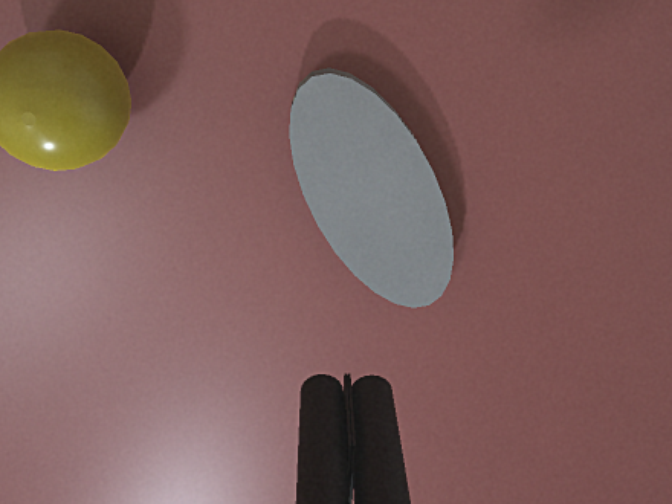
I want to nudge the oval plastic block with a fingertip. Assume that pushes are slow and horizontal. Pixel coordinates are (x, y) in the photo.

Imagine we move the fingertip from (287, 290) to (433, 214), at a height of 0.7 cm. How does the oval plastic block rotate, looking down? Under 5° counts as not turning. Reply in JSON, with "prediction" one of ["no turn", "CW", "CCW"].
{"prediction": "CCW"}

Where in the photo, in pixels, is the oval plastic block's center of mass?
(373, 193)

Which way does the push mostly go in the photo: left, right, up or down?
right
